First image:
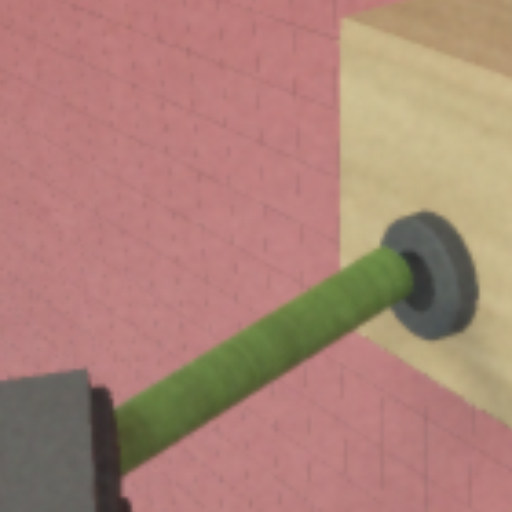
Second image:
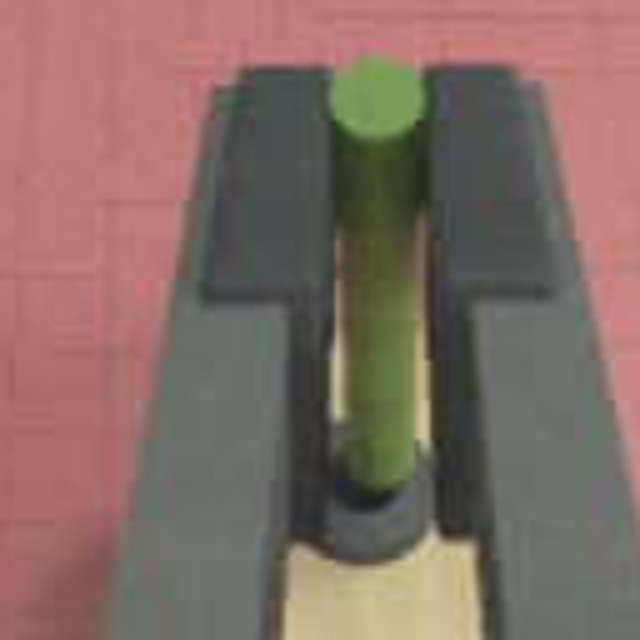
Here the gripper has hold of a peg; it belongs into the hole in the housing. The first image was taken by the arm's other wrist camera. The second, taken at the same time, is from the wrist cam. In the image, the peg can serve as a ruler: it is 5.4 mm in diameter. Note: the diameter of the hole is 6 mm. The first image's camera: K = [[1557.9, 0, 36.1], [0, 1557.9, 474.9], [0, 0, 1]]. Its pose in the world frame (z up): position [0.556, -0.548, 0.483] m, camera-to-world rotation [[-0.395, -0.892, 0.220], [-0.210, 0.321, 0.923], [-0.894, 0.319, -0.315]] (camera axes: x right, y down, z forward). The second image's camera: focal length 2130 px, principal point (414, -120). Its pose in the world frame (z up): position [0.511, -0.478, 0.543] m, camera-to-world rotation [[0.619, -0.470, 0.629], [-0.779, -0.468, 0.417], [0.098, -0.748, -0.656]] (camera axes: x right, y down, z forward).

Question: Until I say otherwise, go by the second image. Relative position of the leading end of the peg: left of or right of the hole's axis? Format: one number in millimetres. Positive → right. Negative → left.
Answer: 1.1
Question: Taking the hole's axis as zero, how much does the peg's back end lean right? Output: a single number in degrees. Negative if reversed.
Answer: -4
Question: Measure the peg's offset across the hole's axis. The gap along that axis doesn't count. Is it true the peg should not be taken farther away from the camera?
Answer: Yes
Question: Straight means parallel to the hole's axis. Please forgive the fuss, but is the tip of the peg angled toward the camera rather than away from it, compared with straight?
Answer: No
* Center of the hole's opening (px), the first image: (414, 281)
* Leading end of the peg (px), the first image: (390, 273)
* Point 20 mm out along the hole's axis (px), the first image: (230, 343)
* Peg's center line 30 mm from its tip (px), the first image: (146, 424)
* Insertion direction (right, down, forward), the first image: [0.89, -0.32, 0.31]
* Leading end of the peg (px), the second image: (380, 455)
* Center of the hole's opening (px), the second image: (362, 479)
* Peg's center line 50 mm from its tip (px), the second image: (377, 117)
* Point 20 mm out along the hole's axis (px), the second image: (385, 319)
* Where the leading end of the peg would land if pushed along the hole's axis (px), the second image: (378, 471)
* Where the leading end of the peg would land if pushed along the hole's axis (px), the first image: (410, 266)
